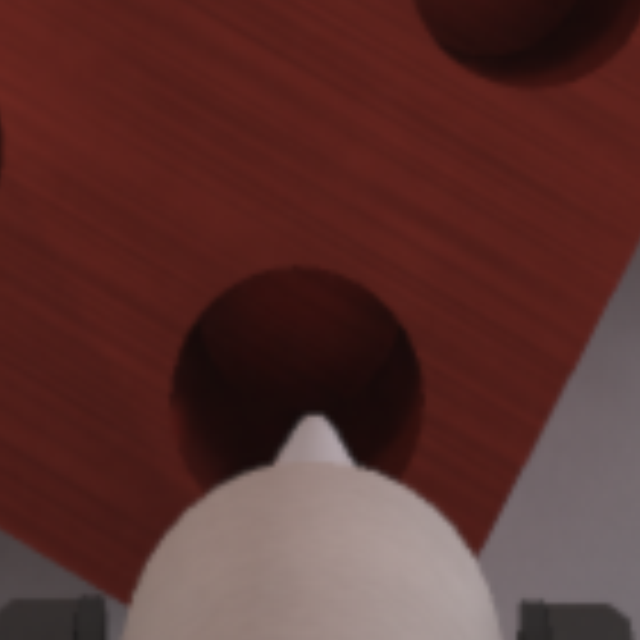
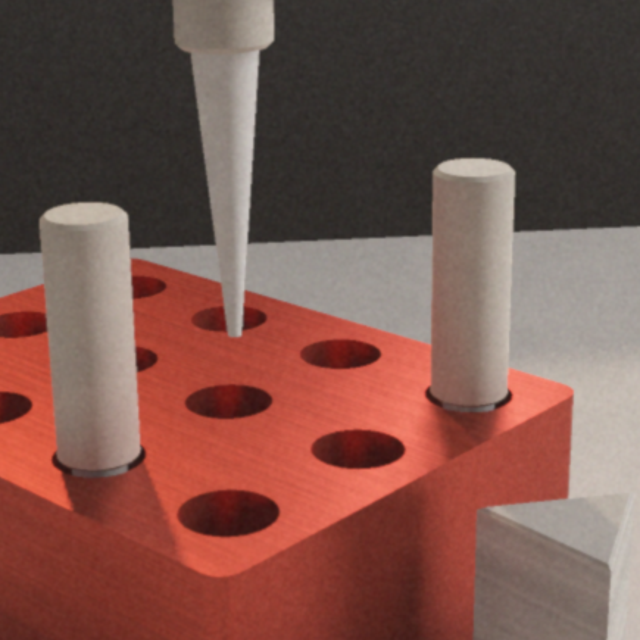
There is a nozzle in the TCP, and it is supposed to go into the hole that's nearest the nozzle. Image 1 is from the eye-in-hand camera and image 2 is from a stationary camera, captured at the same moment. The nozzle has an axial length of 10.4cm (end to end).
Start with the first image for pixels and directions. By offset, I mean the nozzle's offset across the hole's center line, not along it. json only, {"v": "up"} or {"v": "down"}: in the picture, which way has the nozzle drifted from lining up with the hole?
{"v": "up"}

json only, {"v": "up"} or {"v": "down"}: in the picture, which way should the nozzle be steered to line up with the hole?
{"v": "down"}

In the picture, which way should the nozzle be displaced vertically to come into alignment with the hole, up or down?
Down

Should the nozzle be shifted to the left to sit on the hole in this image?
Yes

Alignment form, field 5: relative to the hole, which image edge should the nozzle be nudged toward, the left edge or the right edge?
Left edge

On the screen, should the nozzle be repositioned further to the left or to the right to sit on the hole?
It should be repositioned further to the left.
